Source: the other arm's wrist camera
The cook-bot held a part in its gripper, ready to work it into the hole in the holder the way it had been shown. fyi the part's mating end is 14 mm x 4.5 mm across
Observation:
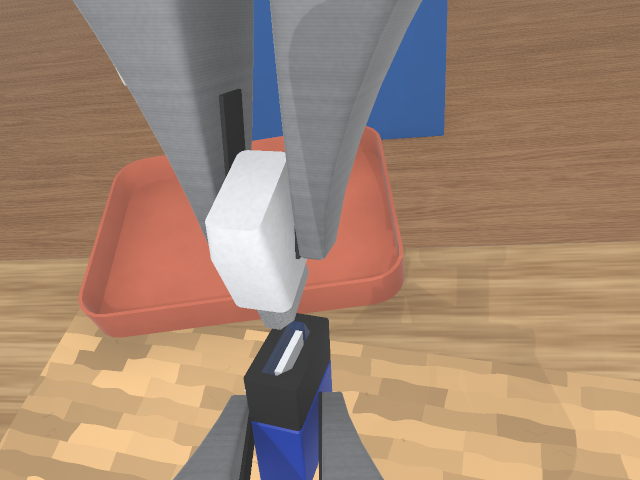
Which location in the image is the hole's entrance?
(288, 347)

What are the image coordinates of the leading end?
(289, 294)

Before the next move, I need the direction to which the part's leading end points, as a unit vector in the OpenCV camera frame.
[0.17, 0.62, 0.77]

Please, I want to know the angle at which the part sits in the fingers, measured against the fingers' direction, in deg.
28

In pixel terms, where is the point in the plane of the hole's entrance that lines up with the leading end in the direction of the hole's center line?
(294, 342)

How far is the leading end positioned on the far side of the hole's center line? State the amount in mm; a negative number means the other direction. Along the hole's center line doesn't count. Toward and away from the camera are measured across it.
+1.2

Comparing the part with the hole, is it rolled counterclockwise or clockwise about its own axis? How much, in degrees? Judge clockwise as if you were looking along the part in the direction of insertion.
1° counterclockwise

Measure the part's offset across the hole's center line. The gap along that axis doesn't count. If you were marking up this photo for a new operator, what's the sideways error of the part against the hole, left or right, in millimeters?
Right, 1.1 mm

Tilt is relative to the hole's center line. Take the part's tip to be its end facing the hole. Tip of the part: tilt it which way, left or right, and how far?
9° to the left

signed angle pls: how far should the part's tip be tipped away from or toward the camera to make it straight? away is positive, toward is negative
-19°

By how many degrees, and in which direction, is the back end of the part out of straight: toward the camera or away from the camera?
19°, toward the camera

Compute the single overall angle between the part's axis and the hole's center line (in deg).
21
